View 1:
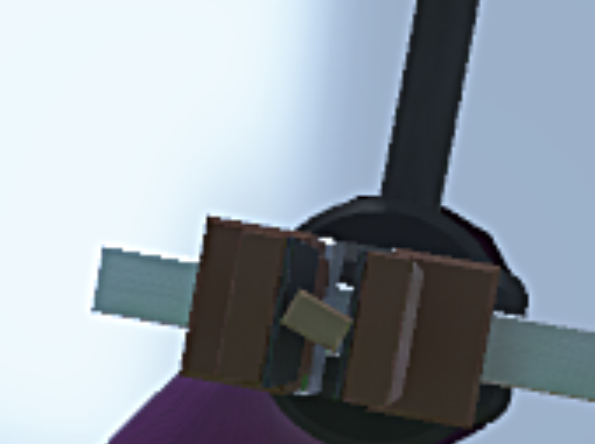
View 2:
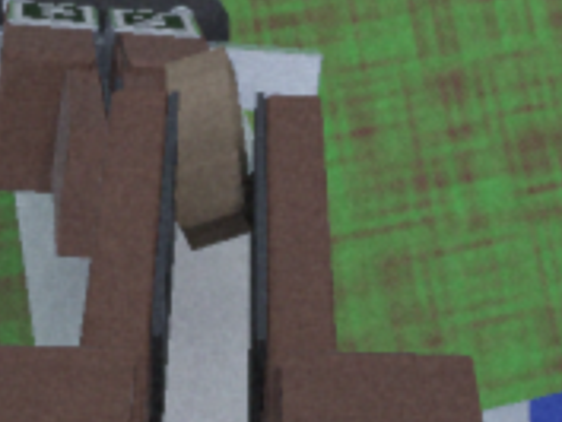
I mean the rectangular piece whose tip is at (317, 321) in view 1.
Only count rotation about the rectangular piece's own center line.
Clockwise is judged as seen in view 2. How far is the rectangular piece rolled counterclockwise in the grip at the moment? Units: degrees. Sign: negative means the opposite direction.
20
